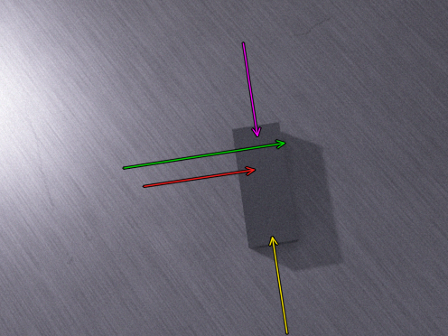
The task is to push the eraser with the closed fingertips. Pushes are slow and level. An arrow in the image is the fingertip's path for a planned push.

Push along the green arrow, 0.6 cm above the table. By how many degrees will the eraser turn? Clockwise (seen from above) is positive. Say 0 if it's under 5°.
50
